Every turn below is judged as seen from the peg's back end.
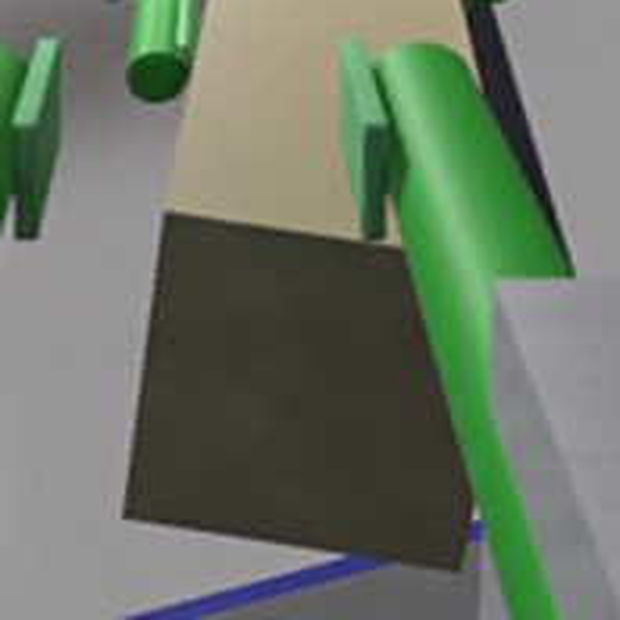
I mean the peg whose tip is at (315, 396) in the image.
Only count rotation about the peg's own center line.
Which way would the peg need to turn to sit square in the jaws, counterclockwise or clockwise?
Clockwise
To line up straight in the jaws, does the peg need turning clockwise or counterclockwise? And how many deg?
Clockwise, 26°
